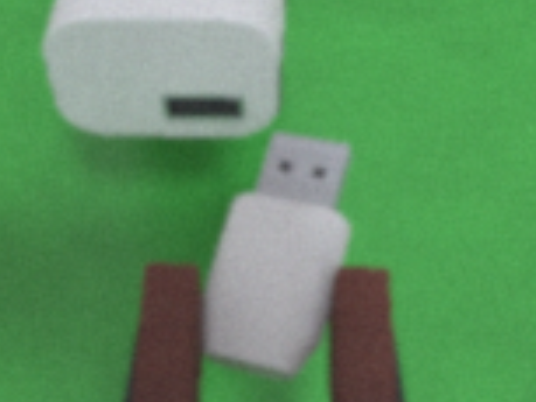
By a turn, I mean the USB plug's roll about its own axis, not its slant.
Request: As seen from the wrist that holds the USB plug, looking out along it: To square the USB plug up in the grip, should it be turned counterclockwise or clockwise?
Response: clockwise
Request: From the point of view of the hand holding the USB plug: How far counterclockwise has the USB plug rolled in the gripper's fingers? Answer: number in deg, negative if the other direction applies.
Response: 9
